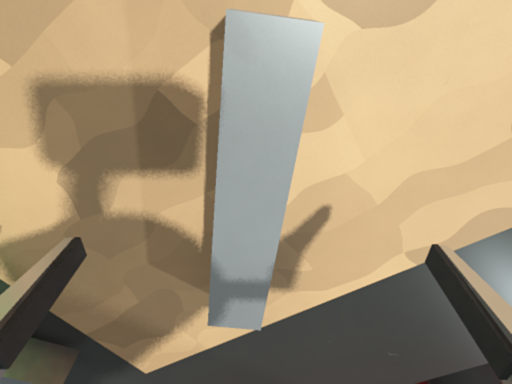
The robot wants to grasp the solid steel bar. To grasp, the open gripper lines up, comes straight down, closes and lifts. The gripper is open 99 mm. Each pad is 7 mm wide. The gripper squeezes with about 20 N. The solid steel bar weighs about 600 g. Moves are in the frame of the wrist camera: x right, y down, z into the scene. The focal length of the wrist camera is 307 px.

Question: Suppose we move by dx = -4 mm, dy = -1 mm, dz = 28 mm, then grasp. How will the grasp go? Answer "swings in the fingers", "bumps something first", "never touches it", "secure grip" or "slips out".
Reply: never touches it
